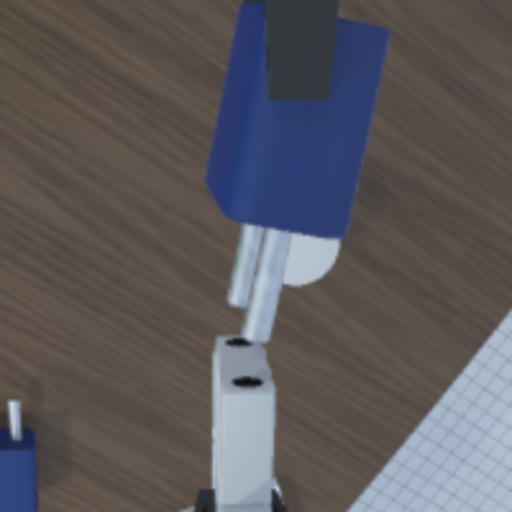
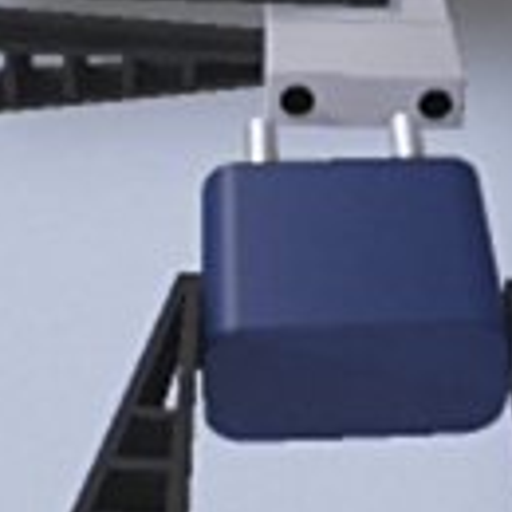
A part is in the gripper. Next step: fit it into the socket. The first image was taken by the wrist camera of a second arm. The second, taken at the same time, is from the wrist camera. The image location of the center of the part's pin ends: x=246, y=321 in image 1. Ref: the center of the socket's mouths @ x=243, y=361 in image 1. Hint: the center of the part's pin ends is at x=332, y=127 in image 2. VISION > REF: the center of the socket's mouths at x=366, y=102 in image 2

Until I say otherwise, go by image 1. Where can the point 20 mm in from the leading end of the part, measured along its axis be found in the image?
x=272, y=196
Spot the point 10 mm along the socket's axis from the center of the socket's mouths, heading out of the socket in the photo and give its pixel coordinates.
x=244, y=302
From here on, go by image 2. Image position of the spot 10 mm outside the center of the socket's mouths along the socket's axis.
x=370, y=134
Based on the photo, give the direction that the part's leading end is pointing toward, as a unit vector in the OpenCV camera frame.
[-0.03, -0.51, 0.86]
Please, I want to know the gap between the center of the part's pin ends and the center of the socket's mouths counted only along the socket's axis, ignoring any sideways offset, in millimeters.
8
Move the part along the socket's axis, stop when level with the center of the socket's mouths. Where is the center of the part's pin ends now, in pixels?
x=330, y=101
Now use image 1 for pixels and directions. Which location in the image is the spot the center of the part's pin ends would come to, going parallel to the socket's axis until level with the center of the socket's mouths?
x=244, y=372
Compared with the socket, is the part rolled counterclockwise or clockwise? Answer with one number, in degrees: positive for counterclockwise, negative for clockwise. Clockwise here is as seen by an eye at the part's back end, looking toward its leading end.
3
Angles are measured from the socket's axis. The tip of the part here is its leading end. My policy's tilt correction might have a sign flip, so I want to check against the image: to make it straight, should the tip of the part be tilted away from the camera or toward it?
The tip should be tilted away from the camera.
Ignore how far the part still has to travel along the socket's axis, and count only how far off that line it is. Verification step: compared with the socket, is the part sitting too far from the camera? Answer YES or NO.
NO
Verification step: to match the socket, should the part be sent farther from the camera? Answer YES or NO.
YES
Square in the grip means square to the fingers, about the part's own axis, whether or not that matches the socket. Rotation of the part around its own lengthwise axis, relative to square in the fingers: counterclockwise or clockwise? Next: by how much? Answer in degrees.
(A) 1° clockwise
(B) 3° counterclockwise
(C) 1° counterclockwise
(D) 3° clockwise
B
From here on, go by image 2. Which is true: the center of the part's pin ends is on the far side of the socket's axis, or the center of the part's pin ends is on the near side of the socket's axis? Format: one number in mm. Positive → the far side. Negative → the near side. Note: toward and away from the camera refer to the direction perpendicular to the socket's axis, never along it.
-1
